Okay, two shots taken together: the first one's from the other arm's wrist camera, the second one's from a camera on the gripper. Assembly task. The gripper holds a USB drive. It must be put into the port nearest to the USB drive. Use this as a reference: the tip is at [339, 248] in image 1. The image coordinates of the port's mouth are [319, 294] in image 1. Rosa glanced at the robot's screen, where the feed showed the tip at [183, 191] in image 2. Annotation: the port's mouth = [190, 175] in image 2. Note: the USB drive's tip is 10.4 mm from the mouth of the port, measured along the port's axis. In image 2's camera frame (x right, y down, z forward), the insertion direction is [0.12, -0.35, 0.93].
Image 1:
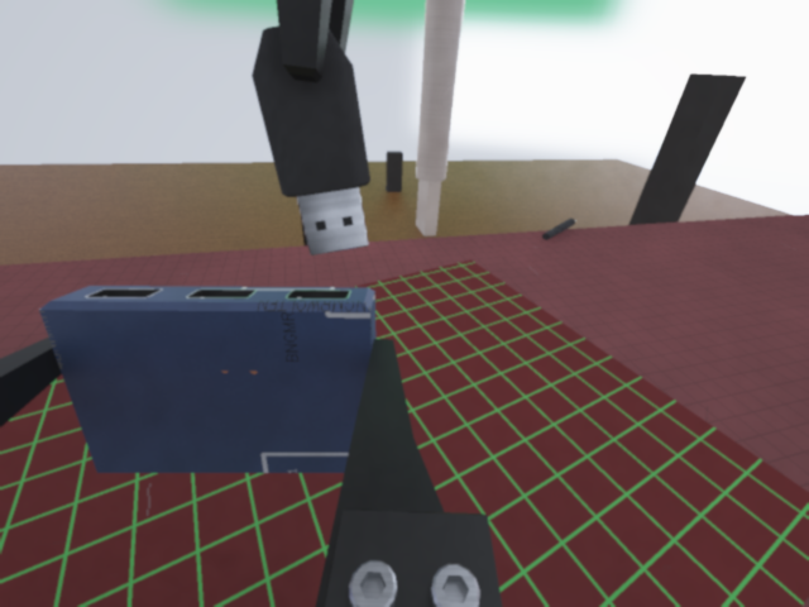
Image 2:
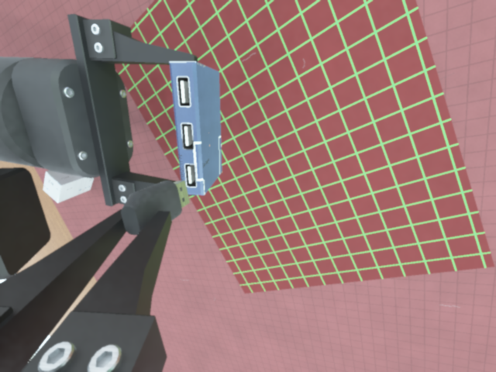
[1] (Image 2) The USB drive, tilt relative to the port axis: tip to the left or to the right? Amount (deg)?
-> 5° right
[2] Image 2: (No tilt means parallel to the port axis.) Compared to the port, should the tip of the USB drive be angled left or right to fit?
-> Left.
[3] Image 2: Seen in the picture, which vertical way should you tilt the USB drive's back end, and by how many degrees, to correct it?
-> Down, 7°
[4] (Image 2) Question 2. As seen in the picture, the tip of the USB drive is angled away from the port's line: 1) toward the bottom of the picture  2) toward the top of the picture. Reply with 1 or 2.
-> 1
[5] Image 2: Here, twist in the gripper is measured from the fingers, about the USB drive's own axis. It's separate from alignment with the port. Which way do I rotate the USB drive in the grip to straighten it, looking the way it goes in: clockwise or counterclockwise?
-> clockwise
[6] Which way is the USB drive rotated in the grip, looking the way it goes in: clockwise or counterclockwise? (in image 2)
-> counterclockwise
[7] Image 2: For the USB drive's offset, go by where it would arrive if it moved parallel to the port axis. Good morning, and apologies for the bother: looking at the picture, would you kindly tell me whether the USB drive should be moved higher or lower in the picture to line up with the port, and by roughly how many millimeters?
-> Higher, by 5 mm
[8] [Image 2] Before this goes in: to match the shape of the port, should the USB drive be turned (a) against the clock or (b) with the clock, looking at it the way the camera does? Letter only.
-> b
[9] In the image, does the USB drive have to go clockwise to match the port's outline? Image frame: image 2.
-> Yes.
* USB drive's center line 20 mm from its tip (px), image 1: [318, 145]
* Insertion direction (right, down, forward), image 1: [-0.01, 0.94, 0.34]
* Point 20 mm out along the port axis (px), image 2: [174, 189]
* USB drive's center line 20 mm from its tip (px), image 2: [160, 204]
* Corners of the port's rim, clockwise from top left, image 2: [185, 164], [194, 164], [196, 187], [187, 186]
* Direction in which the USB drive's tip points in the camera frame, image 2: [0.20, -0.22, 0.95]
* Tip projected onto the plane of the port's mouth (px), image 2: [191, 184]
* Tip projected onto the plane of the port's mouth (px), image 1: [341, 294]
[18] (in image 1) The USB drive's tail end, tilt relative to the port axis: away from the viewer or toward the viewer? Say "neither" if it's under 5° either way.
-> neither
